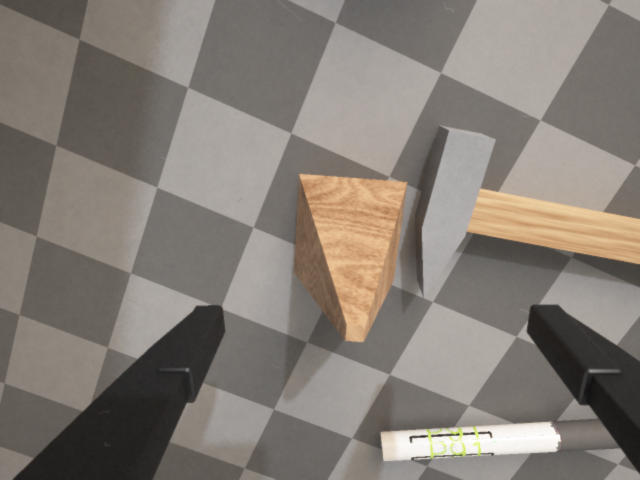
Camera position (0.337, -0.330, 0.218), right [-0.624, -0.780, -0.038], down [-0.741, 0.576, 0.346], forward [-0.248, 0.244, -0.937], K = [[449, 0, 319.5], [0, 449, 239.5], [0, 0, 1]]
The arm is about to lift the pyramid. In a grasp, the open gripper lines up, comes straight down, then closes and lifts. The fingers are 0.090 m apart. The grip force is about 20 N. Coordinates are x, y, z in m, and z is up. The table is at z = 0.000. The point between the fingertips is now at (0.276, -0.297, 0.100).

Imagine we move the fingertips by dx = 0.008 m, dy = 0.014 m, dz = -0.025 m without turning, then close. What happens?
It's held firmly, and lifts cleanly.
